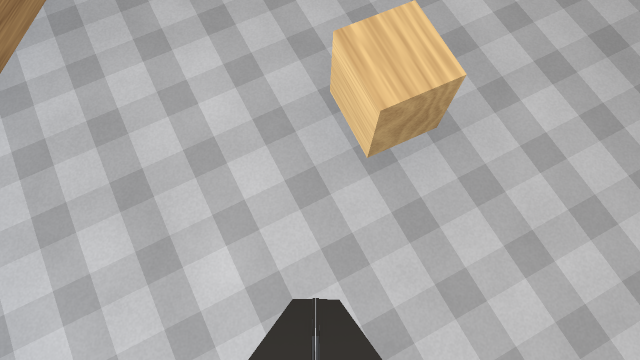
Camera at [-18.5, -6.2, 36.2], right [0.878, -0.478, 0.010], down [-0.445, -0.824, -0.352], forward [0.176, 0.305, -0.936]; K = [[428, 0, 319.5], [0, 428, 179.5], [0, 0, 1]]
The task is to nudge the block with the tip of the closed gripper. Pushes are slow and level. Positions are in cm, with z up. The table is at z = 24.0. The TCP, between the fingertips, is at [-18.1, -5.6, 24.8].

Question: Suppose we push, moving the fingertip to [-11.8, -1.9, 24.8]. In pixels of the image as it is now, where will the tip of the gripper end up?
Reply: [439, 99]

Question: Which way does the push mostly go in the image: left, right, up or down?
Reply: up

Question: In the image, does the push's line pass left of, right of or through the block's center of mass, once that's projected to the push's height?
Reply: Right of it

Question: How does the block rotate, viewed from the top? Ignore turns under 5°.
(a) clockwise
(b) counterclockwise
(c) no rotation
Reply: b
